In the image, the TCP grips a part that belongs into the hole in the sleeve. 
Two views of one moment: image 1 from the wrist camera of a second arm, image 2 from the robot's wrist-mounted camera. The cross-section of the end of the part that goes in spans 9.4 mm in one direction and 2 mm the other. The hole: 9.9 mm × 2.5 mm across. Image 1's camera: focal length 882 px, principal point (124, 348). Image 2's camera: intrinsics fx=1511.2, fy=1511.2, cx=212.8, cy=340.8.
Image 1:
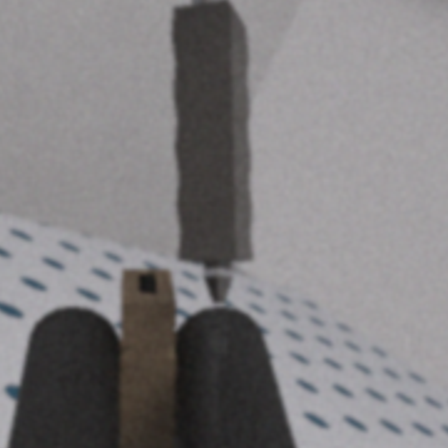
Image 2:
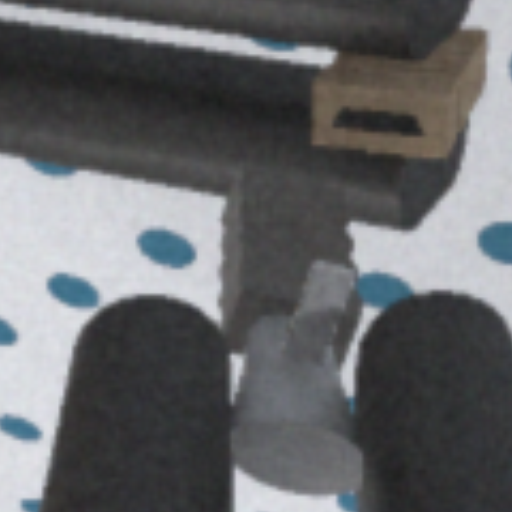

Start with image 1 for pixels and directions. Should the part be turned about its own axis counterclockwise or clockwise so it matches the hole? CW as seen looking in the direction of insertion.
Counterclockwise
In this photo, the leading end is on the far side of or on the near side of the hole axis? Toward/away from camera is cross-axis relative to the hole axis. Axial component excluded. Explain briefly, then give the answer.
Image 1: leading end at (218, 303), hole at (147, 283)
Image 2: leading end at (282, 186), hole at (377, 121)
Let g be the gap along the axis, d the offset away from image 1's camera, and s the offset to the right in image 1
s ≈ 9.2 mm
In image 1 it looks -2.5 mm out along the axis: 0.95 g + 0.3 d - 0.01 s = -2.5
In image 2 it looks -4.5 mm across the axis (right is positive): 0.89 d + 0.45 s = -4.5
Solving: g = 0.5 mm, d = -9.7 mm
=> Near side
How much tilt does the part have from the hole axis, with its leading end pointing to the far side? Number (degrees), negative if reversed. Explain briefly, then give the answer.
If it were straight, the part would be seen about 71° from end-on
It's seen about 89° from end-on
Its tail end leans 89 - 71 = 18° to the far side, so its leading end points to the near side
=> -18
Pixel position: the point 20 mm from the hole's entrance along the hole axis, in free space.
(149, 131)
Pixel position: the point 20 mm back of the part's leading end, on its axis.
(214, 140)
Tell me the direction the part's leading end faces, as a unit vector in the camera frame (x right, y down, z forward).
[0.03, 1.00, 0.06]
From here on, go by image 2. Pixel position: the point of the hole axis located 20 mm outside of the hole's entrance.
(324, 198)
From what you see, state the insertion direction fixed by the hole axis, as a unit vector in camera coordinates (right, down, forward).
[0.34, -0.48, 0.81]
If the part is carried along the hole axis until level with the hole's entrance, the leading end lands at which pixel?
(283, 184)
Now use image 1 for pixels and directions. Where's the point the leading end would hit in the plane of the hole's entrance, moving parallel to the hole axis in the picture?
(218, 308)
